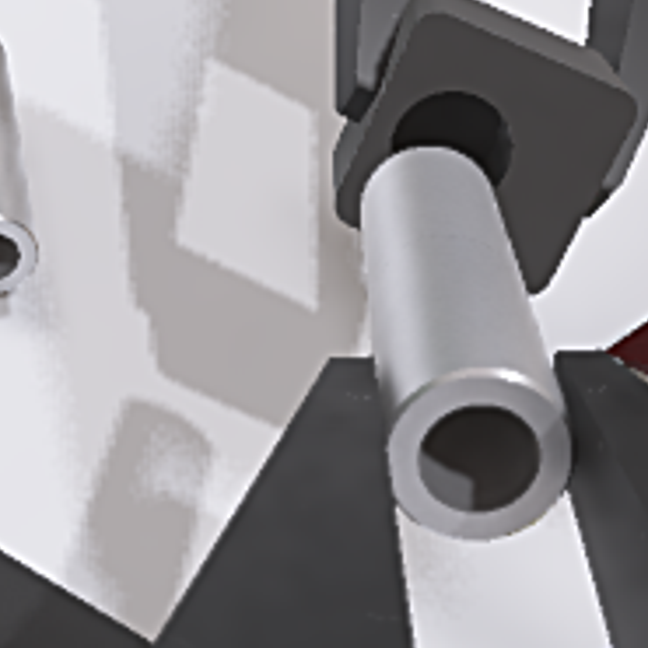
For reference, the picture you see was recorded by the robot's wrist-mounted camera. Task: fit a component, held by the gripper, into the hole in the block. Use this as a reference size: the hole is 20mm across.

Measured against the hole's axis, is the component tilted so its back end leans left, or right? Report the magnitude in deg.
0 degrees
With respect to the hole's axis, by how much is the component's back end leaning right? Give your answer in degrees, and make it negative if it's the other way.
0
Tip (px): [427, 210]
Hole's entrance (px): [451, 150]
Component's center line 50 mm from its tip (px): [458, 359]
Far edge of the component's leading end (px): [442, 271]
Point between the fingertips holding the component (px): [463, 393]
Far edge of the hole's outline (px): [464, 206]
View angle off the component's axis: 20 degrees
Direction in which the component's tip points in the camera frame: [-0.02, -0.36, 0.93]
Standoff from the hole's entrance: 28.0 mm
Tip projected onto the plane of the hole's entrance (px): [415, 152]
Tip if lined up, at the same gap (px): [467, 208]
